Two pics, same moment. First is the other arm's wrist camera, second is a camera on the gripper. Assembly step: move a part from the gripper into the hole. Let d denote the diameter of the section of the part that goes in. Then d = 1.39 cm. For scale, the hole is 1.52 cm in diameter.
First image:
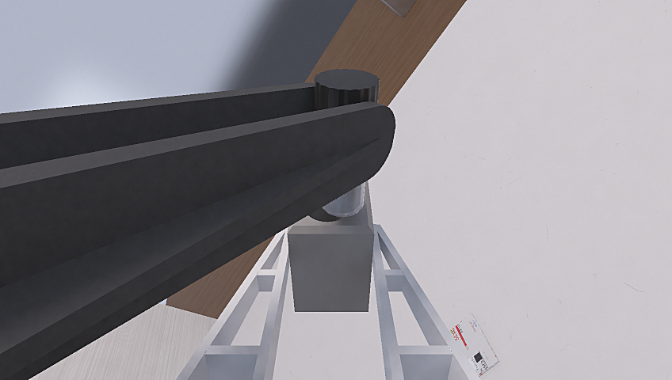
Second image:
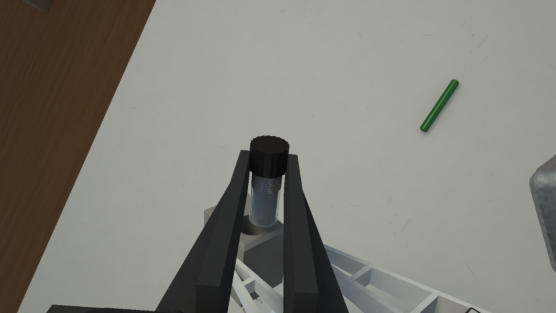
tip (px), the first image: [341, 205]
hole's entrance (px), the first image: [327, 207]
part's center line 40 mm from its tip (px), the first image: [346, 84]
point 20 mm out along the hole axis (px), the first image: [326, 155]
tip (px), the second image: [263, 219]
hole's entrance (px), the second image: [251, 224]
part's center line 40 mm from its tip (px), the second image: [269, 147]
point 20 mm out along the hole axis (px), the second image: [253, 191]
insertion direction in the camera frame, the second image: [-0.09, 0.85, 0.52]
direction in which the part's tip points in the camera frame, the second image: [-0.09, 0.87, 0.49]
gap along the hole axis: 3.0 mm
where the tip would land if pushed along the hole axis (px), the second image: [262, 224]
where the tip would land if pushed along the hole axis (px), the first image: [341, 212]

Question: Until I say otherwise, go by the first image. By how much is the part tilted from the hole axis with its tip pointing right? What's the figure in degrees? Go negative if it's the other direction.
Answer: -1

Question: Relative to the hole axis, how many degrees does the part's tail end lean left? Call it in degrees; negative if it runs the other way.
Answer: -1

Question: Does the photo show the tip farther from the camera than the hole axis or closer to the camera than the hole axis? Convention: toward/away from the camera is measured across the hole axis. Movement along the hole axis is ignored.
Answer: closer

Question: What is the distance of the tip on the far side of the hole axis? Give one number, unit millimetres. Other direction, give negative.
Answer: -2.7

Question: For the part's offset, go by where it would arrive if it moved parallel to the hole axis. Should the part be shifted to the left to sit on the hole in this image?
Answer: Yes

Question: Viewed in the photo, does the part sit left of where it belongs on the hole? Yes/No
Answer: No

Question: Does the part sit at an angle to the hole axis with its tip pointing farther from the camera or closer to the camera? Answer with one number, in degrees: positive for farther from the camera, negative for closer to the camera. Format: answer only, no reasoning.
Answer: -1

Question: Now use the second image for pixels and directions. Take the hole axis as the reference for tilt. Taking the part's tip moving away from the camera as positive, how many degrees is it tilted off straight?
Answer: -2°

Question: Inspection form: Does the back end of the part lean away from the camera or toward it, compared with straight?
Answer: The back end leans 2° away from the camera.
